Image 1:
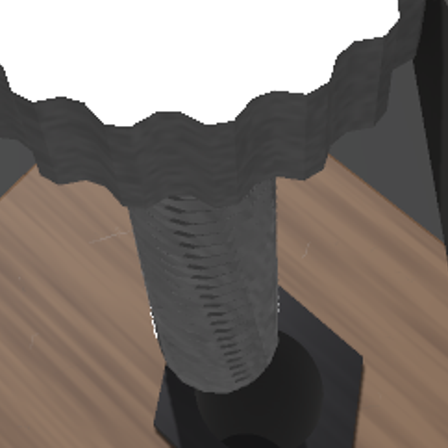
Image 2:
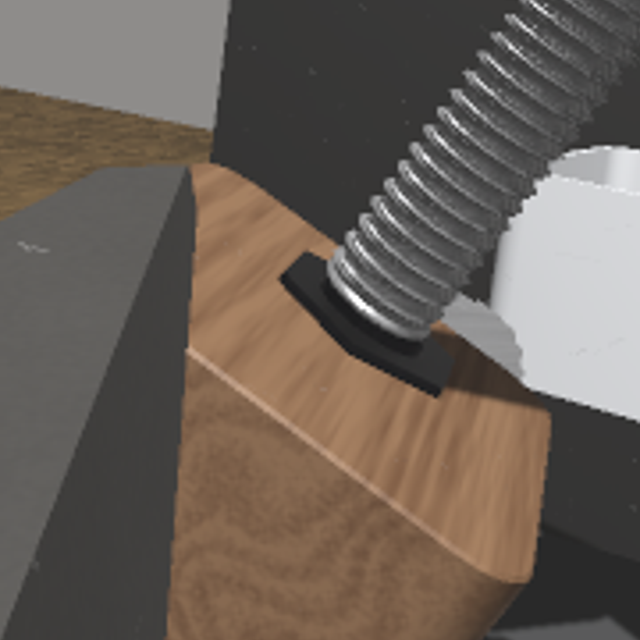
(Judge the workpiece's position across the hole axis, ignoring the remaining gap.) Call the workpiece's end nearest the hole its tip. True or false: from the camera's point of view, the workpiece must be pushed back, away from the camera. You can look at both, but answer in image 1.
False

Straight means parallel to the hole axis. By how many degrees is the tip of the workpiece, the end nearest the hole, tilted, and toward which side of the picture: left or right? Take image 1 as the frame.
2.5° to the right

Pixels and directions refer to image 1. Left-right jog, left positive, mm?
-5.8 mm

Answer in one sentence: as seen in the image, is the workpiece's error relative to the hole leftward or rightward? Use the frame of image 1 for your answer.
Its error is leftward.

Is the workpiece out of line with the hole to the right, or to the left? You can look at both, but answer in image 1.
left
